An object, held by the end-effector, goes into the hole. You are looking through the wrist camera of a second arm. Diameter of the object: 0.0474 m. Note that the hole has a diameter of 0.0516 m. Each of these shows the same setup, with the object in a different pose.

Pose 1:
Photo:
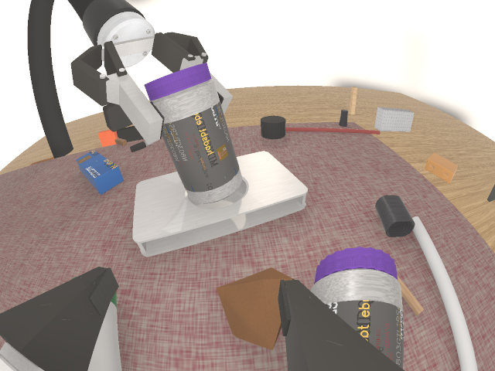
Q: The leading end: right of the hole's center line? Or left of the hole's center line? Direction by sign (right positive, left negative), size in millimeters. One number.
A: -1
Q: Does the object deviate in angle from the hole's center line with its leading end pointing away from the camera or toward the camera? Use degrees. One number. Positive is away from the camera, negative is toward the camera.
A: -3
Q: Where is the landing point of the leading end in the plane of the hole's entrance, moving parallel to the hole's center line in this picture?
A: [216, 190]

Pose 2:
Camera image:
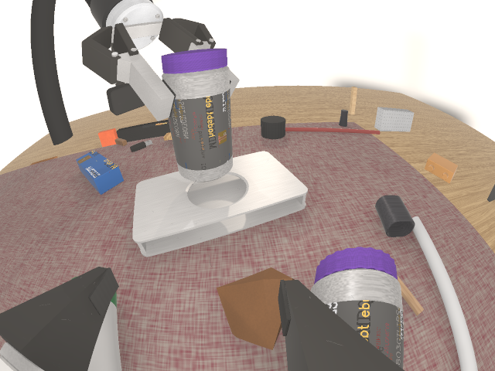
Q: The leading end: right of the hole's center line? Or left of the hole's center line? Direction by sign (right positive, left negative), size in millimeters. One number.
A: -6
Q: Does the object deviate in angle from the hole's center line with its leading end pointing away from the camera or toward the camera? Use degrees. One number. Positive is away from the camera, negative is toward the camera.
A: 5
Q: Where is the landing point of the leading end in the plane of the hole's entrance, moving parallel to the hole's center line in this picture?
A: [208, 181]

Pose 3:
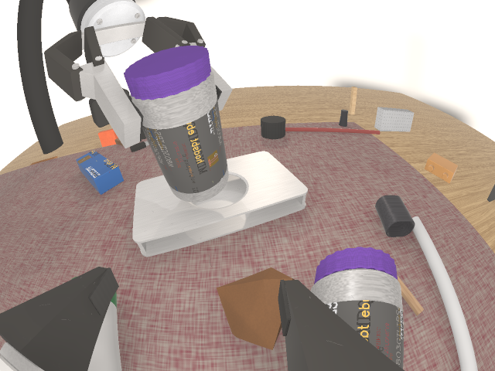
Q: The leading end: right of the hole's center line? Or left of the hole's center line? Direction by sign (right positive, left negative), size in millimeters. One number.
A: -13
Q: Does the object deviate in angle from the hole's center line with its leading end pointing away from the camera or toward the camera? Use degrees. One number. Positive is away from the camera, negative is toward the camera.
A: 17
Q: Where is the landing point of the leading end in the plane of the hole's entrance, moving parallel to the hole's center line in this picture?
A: [202, 195]

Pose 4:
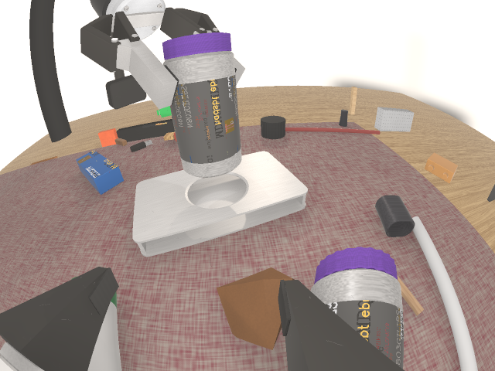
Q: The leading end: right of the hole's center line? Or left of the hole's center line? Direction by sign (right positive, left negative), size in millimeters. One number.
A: 0
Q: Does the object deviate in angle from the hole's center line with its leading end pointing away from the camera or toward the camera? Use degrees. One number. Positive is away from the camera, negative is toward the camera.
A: 0
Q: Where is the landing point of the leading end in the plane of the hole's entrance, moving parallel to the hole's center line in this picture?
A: [216, 188]

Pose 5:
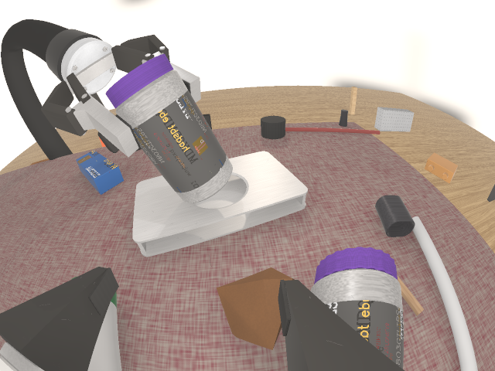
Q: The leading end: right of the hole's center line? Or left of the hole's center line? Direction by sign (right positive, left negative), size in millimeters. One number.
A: -7
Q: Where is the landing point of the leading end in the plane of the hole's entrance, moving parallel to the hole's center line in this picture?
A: [209, 197]

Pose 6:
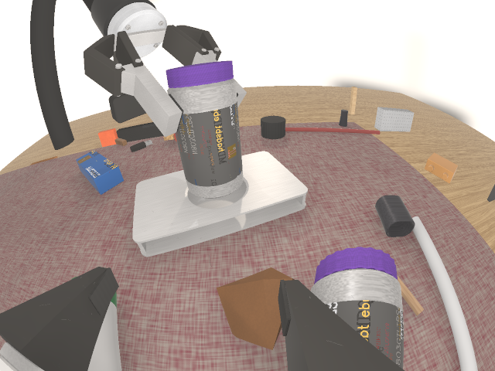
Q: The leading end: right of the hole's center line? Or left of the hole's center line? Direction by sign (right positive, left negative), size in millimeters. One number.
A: 0
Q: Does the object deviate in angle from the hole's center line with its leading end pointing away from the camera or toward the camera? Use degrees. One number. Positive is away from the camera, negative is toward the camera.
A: 0
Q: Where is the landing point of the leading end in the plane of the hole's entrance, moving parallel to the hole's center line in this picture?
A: [216, 188]

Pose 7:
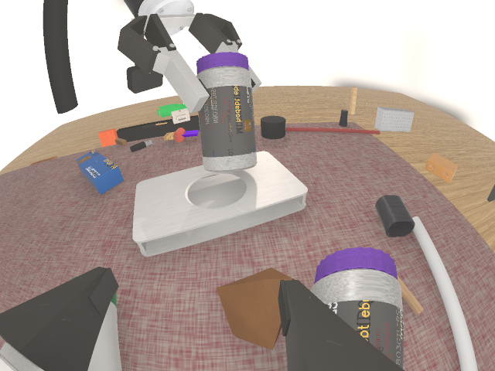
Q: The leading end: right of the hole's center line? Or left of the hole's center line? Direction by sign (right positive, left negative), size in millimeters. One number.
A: 15
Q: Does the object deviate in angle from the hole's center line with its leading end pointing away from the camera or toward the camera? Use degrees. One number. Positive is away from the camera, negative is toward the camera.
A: -20
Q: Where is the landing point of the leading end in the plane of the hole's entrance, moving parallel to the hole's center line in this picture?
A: [231, 177]

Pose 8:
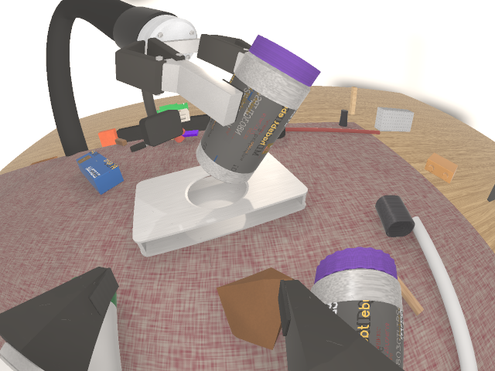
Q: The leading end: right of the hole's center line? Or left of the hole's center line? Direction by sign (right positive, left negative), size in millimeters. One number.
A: 9
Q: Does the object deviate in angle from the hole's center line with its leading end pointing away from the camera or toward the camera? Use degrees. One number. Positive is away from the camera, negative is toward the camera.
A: 12
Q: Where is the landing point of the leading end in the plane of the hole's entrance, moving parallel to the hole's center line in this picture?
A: [226, 189]
